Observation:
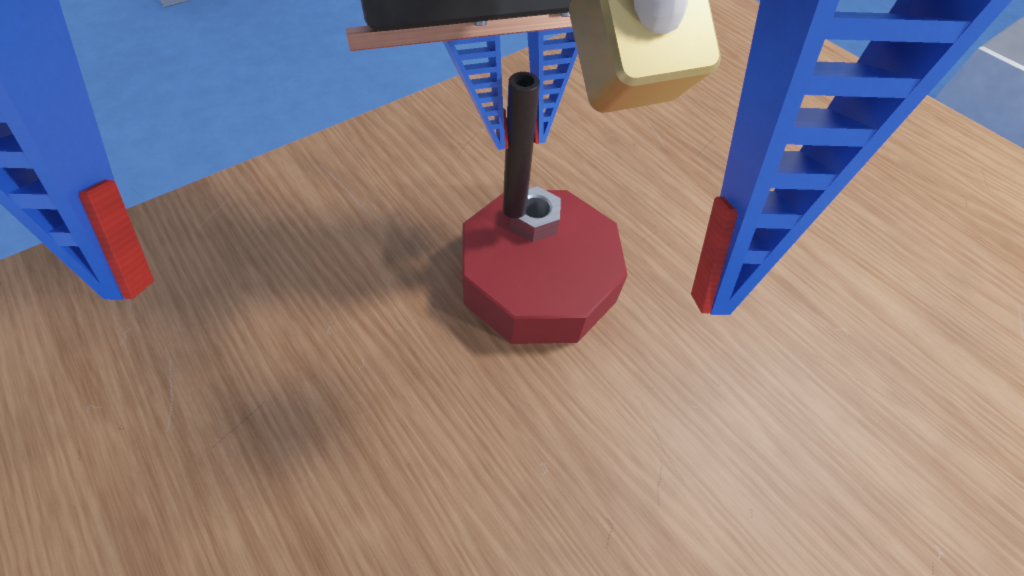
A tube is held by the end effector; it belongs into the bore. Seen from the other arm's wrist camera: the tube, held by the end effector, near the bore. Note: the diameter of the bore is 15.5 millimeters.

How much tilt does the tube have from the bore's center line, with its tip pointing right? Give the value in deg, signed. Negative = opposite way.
0

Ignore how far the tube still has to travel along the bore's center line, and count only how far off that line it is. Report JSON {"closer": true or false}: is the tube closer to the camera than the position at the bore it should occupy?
{"closer": true}

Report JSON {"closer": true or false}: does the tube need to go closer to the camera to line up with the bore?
{"closer": false}

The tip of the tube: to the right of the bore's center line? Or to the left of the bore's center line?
left

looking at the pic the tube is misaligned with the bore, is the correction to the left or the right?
to the right

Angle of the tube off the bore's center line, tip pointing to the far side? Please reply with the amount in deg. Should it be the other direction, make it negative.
0
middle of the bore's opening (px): (536, 206)
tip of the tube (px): (514, 209)
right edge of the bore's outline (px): (550, 207)
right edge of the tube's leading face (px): (526, 210)
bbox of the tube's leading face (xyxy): [502, 200, 526, 218]
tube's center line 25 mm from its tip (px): (517, 174)
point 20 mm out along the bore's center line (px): (539, 179)
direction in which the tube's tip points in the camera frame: [-0.05, 0.55, 0.83]
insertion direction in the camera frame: [-0.05, 0.55, 0.83]
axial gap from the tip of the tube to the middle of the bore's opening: 6.2 mm
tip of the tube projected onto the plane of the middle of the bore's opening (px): (513, 217)
